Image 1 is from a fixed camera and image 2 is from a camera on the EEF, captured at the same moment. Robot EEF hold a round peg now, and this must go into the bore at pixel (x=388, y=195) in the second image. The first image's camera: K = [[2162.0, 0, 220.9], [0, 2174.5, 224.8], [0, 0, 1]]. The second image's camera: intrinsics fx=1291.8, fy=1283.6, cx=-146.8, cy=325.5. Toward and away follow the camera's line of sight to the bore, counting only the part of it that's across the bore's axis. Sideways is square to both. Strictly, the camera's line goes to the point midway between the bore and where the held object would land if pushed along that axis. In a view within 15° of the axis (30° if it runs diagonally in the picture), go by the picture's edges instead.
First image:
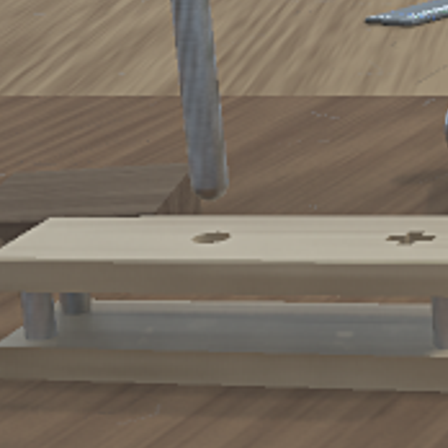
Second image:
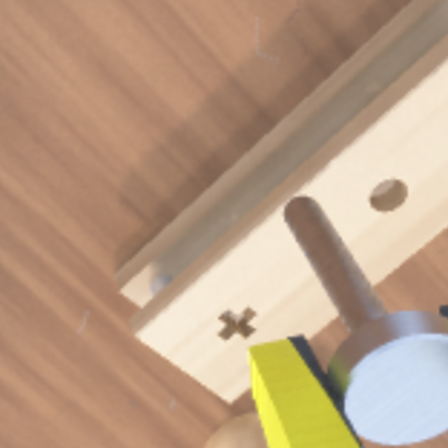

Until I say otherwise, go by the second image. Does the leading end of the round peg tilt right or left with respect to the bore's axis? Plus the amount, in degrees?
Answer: 0°
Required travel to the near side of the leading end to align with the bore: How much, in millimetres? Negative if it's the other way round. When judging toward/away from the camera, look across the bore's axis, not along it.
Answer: -15
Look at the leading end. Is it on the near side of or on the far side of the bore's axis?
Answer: near side
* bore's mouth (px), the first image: [211, 237]
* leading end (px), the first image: [211, 200]
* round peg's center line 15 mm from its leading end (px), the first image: [200, 93]
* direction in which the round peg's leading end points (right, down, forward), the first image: [0.10, 0.96, 0.25]
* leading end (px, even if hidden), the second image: [297, 204]
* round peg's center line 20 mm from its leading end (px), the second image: [342, 279]
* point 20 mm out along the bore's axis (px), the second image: [439, 264]
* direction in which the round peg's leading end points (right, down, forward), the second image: [-0.02, -0.57, 0.82]
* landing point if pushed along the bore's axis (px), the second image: [276, 171]
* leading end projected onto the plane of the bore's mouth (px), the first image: [219, 271]
